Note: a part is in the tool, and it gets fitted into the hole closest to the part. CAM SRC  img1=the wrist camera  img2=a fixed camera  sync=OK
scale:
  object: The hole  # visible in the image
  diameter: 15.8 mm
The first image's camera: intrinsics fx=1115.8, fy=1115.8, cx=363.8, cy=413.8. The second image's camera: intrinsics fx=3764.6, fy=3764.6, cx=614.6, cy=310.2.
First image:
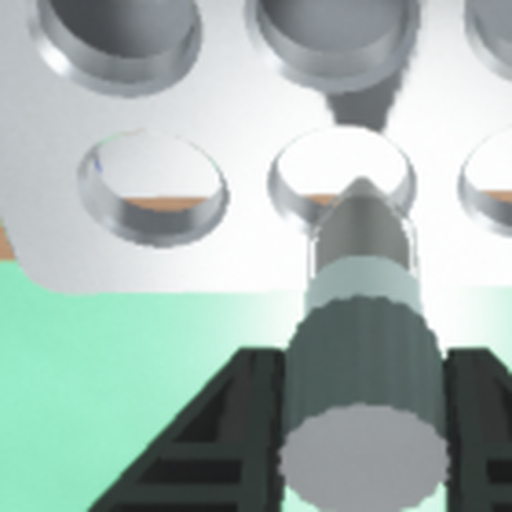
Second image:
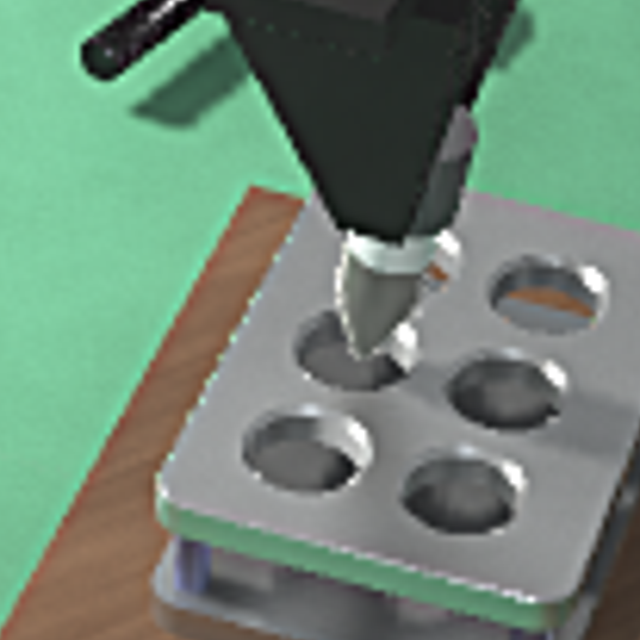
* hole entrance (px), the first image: (342,188)
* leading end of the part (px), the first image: (362,185)
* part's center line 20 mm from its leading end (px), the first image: (363,296)
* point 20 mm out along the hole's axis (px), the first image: (340,313)
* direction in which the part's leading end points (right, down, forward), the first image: [-0.01, -0.71, 0.71]
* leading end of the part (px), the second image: (363,353)
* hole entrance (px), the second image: (355,349)
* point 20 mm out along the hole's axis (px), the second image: (365,240)
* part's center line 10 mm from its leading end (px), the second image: (376,302)
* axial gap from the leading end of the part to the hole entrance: 1.7 mm
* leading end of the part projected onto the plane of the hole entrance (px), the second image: (362,362)
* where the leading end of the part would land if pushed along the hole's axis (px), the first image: (362,175)
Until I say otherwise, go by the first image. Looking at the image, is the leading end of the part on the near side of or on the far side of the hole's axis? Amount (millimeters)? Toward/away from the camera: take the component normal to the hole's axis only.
near side, 1.9 mm
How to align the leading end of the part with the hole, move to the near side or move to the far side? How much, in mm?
far side, 1.9 mm
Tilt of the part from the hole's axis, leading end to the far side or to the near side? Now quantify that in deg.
far side, 7°
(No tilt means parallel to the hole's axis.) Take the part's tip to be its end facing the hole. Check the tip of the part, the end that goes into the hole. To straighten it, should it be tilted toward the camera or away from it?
Toward the camera
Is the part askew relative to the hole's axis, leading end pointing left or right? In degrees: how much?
0°
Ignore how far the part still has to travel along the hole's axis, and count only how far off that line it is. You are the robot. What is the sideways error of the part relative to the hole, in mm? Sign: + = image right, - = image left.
+2.3 mm
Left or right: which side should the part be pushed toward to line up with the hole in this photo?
left
